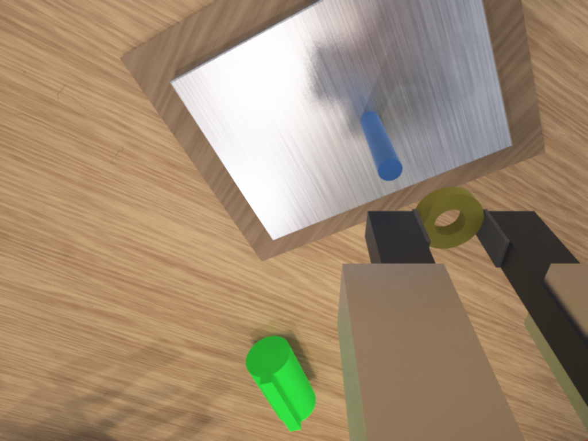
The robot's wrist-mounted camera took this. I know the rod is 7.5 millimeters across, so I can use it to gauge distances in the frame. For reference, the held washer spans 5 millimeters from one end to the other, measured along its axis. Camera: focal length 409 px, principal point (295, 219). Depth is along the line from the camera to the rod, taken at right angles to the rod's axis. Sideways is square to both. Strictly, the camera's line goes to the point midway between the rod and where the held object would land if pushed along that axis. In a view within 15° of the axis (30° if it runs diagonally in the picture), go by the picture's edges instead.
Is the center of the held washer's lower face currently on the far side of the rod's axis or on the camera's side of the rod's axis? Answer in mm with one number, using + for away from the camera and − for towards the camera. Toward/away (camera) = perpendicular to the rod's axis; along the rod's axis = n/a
20.8
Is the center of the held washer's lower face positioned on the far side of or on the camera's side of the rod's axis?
Far side
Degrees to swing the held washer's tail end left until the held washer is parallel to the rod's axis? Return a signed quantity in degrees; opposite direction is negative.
2
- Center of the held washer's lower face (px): (444, 214)
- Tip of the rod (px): (390, 170)
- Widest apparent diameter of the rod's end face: 25 px
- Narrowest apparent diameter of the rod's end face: 21 px
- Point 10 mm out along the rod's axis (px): (396, 186)
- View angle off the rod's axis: 30°
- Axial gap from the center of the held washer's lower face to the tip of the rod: 3.9 mm
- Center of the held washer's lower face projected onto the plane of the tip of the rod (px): (441, 207)
